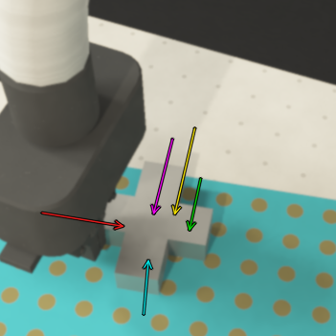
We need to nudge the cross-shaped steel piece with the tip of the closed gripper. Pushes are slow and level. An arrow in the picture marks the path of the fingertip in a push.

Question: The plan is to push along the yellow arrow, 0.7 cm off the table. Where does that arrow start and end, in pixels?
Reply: From (194, 128) to (174, 213)

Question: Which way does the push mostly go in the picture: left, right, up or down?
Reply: down

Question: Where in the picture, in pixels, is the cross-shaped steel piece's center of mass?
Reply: (151, 225)

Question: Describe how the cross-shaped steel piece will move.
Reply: It slides, and turns clockwise by about 15° (seen from above).
